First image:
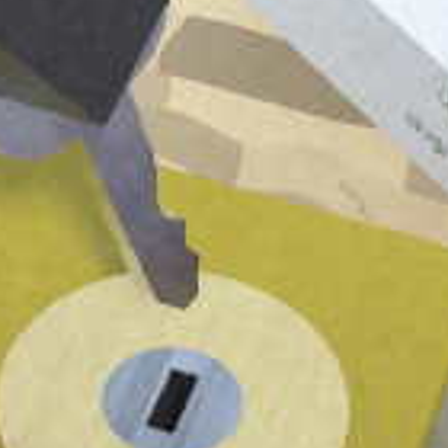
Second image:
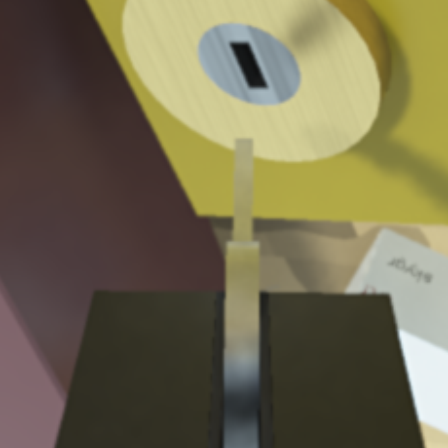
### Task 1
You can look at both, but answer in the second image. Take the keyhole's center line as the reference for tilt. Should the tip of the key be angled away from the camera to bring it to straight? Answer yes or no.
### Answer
no
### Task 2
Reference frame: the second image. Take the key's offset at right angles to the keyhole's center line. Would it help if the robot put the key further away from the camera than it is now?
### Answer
No
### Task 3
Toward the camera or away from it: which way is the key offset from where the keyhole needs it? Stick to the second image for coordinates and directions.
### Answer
Away
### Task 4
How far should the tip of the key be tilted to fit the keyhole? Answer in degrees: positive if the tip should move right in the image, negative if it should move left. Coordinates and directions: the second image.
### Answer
+16°
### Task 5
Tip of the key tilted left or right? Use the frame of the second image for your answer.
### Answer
Left
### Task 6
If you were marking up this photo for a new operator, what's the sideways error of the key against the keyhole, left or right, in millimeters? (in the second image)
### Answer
Right, 3 mm
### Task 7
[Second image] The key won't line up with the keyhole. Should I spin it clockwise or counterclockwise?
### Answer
Spin it 19° counterclockwise.
